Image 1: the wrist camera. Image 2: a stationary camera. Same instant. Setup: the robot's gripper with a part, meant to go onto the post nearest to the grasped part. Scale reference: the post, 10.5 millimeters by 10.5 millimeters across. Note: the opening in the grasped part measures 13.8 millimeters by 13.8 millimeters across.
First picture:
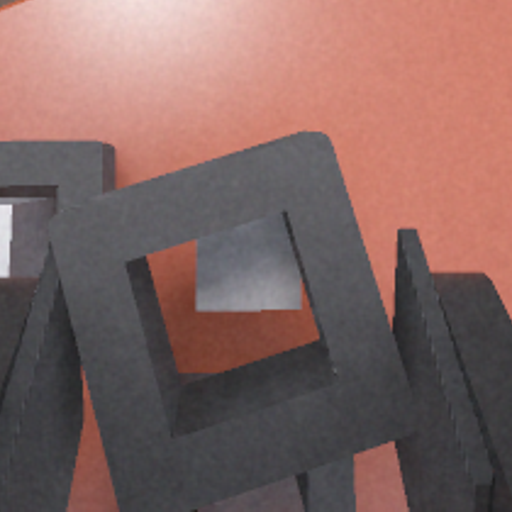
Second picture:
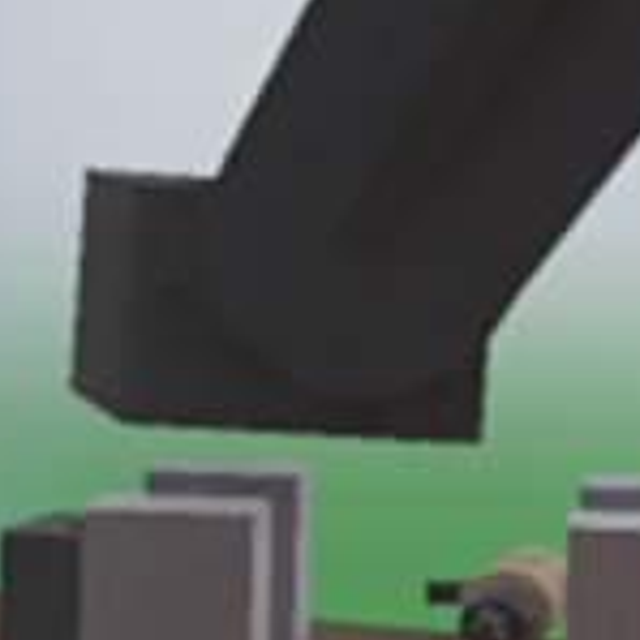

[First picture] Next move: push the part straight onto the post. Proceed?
Not yet. Tilt the part's back end 2.7 deg toward the top of the picture, pivoting on its leading end. Roll it 16.5 deg clockwise, as seen from its back end. Move the part 2 mm right and 3 mm toward the top of the picture. Then guide it straight on.

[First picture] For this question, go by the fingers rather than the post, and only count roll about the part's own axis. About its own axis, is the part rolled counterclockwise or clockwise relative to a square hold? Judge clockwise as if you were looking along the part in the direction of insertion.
counterclockwise

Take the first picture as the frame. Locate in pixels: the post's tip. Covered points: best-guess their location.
(248, 254)

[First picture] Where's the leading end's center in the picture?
(230, 288)

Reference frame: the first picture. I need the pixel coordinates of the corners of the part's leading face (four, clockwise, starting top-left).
(75, 202), (311, 127), (390, 378), (143, 462)

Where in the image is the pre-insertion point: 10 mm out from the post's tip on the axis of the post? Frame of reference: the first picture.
(251, 264)

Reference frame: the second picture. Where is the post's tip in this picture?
(229, 466)

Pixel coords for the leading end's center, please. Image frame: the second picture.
(269, 418)

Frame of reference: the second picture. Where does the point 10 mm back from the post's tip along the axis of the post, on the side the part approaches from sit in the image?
(233, 320)

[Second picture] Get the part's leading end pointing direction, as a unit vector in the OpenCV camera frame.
[-0.07, 1.00, 0.05]

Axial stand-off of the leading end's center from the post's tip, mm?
4 mm

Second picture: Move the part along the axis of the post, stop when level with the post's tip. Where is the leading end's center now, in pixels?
(267, 470)

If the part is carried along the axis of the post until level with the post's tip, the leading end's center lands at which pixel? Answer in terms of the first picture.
(229, 284)
